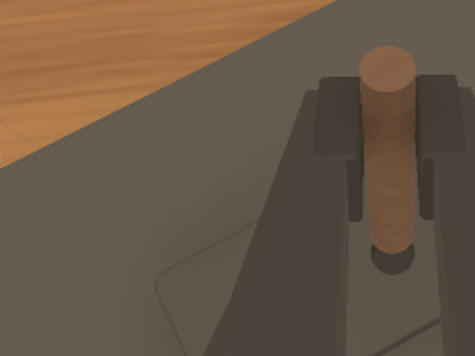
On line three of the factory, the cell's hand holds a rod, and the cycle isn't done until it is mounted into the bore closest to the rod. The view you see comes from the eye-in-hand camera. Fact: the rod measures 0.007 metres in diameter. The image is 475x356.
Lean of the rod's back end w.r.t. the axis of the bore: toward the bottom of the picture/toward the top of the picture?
Up
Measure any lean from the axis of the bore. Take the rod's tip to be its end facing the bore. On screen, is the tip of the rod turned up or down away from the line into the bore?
down
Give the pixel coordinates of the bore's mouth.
(392, 252)
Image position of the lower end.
(392, 233)
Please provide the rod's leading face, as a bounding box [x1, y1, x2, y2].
[370, 214, 413, 253]
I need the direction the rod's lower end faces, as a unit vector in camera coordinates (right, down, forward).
[0.00, 0.55, 0.83]
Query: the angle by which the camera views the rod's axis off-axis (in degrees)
26 degrees
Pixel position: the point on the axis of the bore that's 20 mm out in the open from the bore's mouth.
(392, 231)
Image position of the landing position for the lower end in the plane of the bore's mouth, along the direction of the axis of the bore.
(392, 252)
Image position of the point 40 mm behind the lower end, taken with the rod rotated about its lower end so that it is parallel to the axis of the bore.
(390, 172)
